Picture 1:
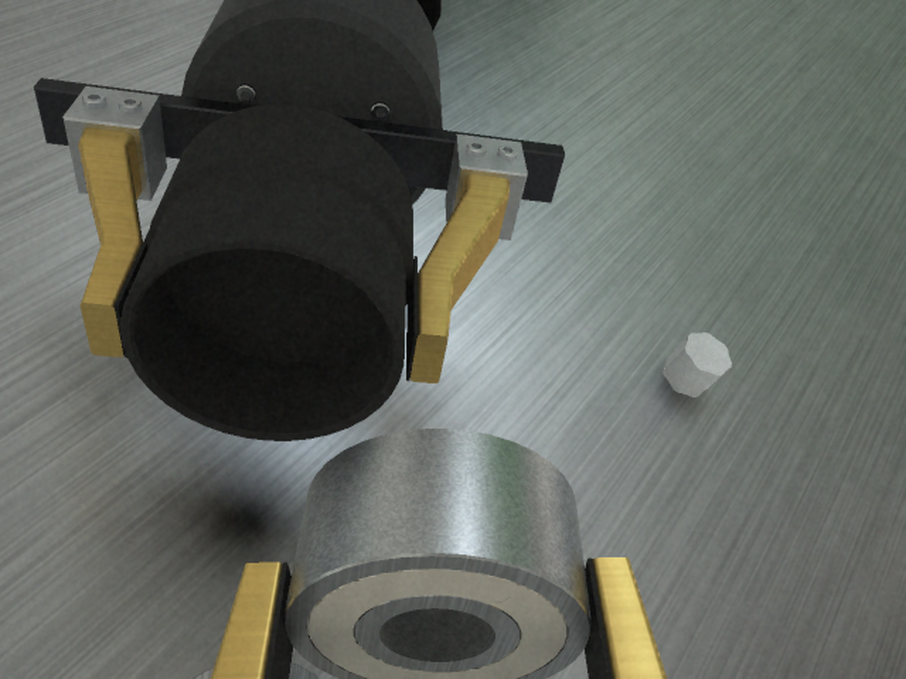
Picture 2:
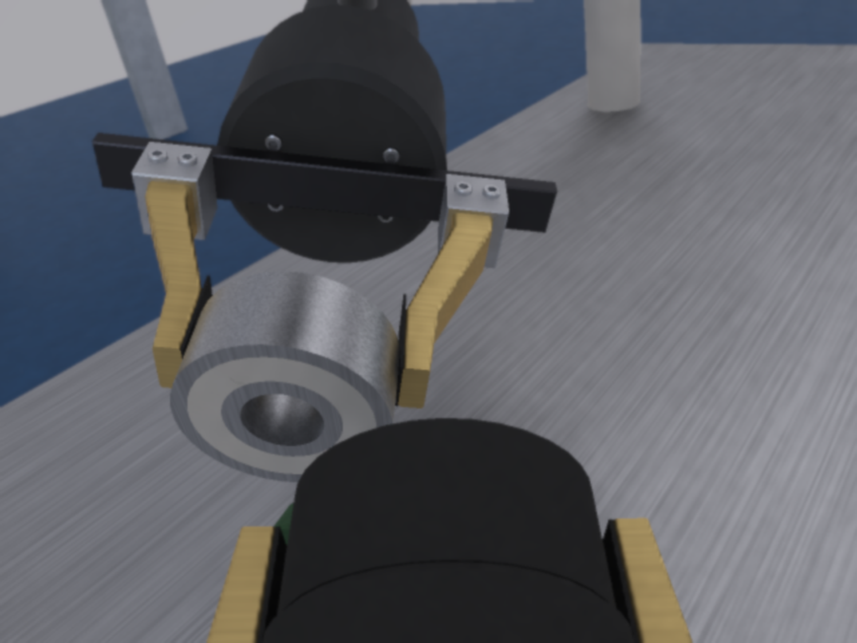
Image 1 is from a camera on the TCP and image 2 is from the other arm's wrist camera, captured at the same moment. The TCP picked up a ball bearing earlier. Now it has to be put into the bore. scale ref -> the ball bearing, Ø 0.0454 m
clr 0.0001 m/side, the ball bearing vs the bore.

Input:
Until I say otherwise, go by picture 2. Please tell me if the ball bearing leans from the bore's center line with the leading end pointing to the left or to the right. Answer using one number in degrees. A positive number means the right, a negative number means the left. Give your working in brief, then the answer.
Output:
Leading end at (282, 421)
20 mm back along its center line: (299, 350)
If it were straight, that would be at (294, 349)
The difference has a component of 4.7 px to the right
At about 4.49 px/mm, that's 4.7 / 4.49 = 1.0 mm
Its rear end leans asin(1.0 / 20) = 3° that way, so its leading end points to the left
Final answer: -3
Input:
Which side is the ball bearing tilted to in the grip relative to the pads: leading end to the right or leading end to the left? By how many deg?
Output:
2° left
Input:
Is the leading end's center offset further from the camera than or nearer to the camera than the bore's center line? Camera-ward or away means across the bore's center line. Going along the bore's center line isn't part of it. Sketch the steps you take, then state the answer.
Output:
Picture 2: leading end at (282, 421), bore at (443, 506)
Picture 1: leading end at (441, 515), bore at (266, 354)
Let g be the gap along the axis, d the offset away from picture 2's camera, and s the offset to the right in picture 2
s ≈ -30.9 mm
In picture 2 it looks 17.7 mm out along the axis: 0.86 g - 0.5 d - 0.07 s = 17.7
In picture 1 it looks 21.1 mm out along the axis: 0.71 g + 0.67 d + 0.21 s = 21.1
Solving: g = 26.0 mm, d = 13.6 mm
Final answer: Further
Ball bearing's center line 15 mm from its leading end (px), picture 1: (438, 598)
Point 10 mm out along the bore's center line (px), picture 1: (257, 394)
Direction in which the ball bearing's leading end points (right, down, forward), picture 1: [0.02, -0.68, 0.73]
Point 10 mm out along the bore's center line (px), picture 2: (442, 456)
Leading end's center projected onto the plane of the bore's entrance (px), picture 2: (262, 537)
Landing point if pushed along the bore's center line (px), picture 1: (437, 402)
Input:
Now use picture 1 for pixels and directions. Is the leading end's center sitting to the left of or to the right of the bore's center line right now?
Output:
Right
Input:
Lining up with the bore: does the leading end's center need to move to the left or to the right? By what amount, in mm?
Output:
32.4 mm left
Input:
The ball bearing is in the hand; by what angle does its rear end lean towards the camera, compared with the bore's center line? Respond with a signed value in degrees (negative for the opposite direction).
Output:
-1
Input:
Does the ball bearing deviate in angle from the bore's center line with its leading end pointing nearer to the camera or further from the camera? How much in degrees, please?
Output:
1° nearer
